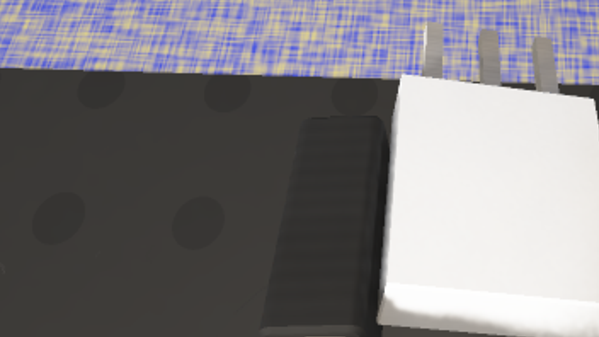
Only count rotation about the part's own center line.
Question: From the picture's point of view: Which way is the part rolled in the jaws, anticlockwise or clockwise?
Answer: clockwise
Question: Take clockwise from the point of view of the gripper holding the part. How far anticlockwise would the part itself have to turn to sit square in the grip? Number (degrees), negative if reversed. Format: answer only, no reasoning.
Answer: +15
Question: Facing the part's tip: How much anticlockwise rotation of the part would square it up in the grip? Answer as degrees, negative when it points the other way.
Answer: -15
